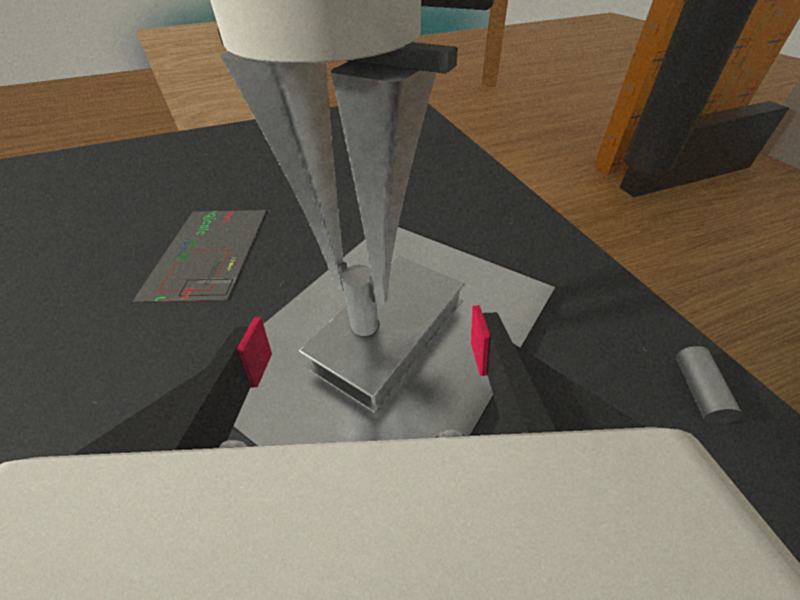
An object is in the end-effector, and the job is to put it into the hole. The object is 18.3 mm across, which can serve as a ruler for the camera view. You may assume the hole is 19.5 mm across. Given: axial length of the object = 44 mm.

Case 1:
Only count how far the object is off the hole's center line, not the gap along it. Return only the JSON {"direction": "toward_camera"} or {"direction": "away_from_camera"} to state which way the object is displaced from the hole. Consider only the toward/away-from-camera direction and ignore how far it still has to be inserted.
{"direction": "toward_camera"}
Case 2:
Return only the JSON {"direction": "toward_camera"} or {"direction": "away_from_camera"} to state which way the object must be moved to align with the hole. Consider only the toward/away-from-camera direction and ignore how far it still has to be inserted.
{"direction": "away_from_camera"}
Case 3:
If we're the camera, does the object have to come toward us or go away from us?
away from us
